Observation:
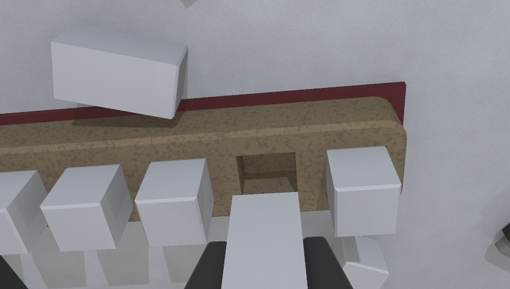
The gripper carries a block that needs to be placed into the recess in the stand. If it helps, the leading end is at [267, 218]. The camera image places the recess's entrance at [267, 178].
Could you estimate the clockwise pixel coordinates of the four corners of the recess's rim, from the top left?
[235, 156], [295, 151], [298, 199], [242, 202]

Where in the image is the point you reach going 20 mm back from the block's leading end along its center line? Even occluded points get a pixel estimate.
[267, 257]

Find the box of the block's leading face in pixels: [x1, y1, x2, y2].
[235, 192, 297, 241]

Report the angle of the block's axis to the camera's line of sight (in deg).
38

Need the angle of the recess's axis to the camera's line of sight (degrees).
36

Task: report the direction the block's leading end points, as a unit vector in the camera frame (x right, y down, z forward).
[0.03, -0.48, 0.88]

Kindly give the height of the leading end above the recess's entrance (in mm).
24.9

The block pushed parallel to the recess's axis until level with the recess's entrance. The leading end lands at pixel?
[267, 177]

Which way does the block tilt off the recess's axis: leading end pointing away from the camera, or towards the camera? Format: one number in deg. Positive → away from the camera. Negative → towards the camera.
+2

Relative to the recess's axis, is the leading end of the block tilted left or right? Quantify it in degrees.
0°

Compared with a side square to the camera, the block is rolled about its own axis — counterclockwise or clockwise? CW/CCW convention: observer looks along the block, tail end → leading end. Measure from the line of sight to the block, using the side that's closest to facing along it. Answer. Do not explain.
Counterclockwise

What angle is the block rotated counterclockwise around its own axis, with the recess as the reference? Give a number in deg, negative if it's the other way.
-1

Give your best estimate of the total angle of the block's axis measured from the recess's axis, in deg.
2
